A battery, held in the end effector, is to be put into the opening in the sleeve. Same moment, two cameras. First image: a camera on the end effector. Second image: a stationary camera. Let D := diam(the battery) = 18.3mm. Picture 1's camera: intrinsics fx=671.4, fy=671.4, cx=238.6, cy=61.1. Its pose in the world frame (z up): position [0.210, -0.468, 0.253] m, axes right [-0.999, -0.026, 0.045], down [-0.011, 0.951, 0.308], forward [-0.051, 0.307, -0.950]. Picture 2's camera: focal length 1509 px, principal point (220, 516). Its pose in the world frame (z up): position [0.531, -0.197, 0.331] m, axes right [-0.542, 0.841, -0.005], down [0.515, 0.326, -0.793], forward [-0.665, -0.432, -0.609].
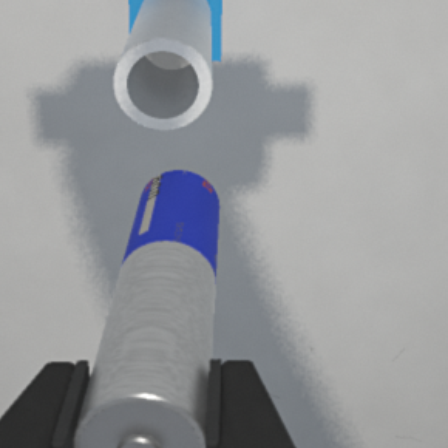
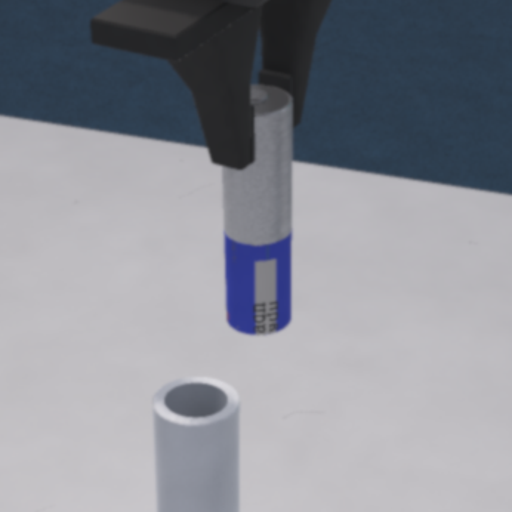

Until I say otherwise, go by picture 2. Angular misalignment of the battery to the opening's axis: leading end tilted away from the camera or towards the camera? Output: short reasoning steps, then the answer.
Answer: Leading end at (258, 318)
50 mm back along its center line: (256, 154)
If it were straight, that would be at (260, 150)
The difference has a component of 3.1 px towards the camera
At about 1.61 px/mm, that's 3.1 / 1.61 = 1.9 mm
Its back end leans asin(1.9 / 50) = 2° that way, so its leading end points away from the camera
So: away
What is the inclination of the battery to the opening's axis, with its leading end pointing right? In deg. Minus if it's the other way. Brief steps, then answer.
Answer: Leading end at (258, 318)
50 mm back along its center line: (256, 154)
If it were straight, that would be at (260, 150)
The difference has a component of 4.2 px left
At about 3.86 px/mm, that's 4.2 / 3.86 = 1.1 mm
Its back end leans asin(1.1 / 50) = 1° that way, so its leading end points right
So: 1
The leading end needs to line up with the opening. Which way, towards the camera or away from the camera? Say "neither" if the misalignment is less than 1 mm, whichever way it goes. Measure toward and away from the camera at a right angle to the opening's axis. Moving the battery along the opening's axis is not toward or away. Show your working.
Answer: Picture 2: leading end at (258, 318), opening at (196, 399)
Picture 1: leading end at (179, 205), opening at (162, 85)
Let g be the gap along the axis, d the offset away from picture 2's camera, and s the offset to the right in picture 2
s ≈ 18.1 mm
In picture 2 it looks 22.4 mm out along the axis: 0.84 g + 0.55 d - 0.01 s = 22.4
In picture 1 it looks 26.2 mm out along the axis: 0.35 g - 0.64 d + 0.69 s = 26.2
Solving: g = 30.1 mm, d = -4.9 mm
So: away
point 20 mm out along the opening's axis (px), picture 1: (157, 114)
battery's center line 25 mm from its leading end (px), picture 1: (169, 271)
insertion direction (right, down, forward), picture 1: [-0.04, -0.31, 0.95]
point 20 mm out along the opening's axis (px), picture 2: (195, 341)
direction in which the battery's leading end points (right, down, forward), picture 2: [0.03, 0.77, 0.64]
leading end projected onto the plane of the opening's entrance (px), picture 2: (257, 409)
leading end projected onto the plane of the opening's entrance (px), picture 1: (184, 148)
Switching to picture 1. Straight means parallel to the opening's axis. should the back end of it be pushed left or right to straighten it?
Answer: right
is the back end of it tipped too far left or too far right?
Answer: left
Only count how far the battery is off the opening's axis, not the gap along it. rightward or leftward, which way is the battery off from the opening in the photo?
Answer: rightward
